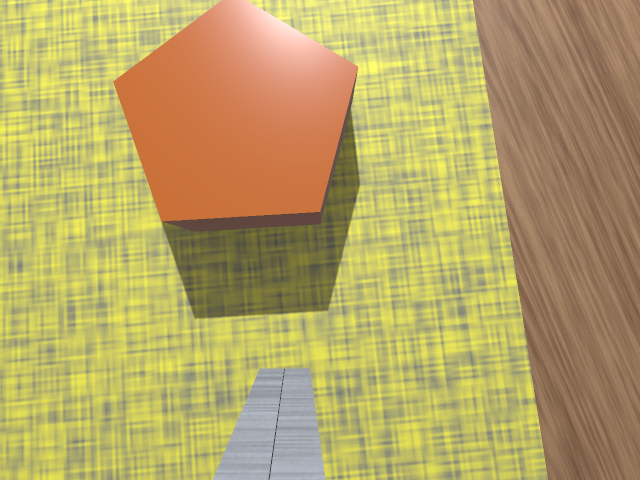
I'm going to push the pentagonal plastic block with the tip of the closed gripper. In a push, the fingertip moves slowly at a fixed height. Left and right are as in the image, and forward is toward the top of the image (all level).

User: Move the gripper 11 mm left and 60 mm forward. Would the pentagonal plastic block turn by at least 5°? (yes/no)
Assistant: no

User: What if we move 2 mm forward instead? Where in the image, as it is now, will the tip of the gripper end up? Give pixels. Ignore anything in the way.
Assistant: (286, 381)
